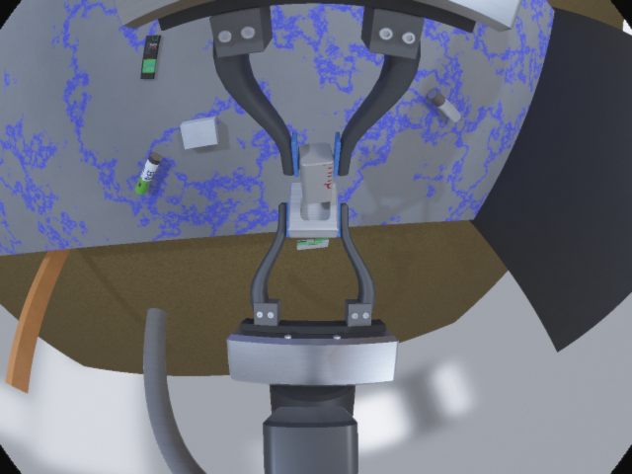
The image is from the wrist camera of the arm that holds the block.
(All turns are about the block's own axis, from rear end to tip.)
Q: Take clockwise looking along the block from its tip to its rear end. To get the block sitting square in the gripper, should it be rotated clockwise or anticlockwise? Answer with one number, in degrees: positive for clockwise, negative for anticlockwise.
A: -9
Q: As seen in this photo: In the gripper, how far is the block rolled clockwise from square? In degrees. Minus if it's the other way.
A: -9
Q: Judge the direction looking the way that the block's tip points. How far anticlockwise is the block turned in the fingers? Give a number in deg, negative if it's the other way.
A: 9
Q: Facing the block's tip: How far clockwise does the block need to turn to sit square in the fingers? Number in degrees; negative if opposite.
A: -9
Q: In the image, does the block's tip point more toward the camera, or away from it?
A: Away
